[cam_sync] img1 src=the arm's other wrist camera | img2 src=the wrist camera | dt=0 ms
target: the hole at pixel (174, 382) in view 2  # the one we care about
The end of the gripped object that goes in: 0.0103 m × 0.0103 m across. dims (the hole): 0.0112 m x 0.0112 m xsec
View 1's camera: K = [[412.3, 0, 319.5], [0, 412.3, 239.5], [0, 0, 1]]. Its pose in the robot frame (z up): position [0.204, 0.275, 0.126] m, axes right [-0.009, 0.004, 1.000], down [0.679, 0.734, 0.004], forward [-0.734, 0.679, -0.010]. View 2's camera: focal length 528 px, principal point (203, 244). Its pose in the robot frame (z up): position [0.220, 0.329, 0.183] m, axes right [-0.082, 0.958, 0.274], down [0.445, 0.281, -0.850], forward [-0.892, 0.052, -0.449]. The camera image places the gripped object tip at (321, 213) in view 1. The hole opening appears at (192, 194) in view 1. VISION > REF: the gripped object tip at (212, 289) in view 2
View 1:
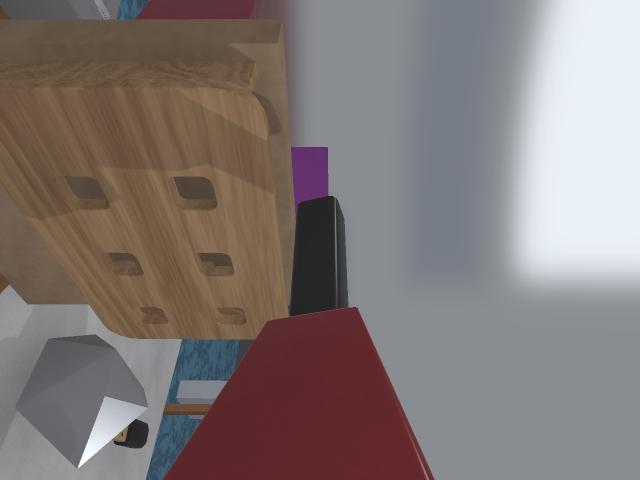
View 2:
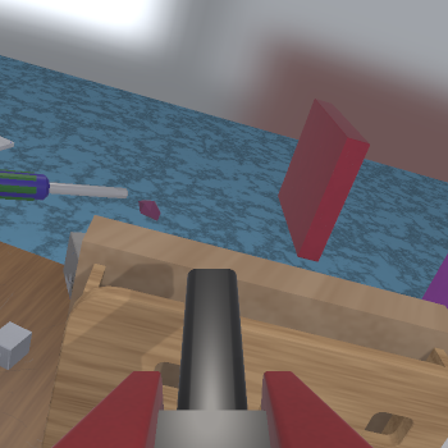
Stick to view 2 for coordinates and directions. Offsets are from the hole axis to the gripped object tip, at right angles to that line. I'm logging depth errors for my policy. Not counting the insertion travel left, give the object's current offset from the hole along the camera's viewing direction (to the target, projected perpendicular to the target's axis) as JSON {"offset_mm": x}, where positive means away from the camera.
{"offset_mm": -32.6}

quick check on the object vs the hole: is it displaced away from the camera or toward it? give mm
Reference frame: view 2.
toward the camera, 32.6 mm

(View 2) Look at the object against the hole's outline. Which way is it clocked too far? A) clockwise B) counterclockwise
B

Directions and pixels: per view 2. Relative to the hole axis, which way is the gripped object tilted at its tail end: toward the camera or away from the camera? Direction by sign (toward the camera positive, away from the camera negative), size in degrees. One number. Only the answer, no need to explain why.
0

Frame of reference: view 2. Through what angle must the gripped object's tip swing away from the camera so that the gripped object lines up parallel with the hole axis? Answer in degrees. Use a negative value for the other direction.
0
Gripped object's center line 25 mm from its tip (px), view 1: (320, 297)
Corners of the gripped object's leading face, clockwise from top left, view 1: (294, 203), (335, 194), (346, 224), (307, 231)
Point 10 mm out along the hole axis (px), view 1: (183, 221)
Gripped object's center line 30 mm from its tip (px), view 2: (212, 390)
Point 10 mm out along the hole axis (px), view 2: (171, 412)
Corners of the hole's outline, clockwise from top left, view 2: (157, 360), (201, 370), (189, 403), (147, 394)
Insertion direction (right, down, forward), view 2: [0.01, -0.46, 0.89]
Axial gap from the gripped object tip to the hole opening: 7.1 mm
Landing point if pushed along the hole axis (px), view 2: (212, 272)
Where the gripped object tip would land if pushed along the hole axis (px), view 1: (321, 195)
